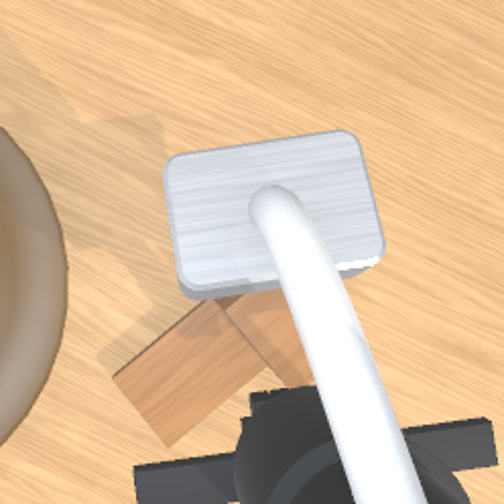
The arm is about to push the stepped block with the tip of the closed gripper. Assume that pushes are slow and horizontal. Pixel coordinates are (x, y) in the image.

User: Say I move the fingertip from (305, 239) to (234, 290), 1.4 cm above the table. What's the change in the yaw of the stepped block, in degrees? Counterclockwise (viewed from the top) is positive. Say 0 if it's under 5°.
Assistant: 44
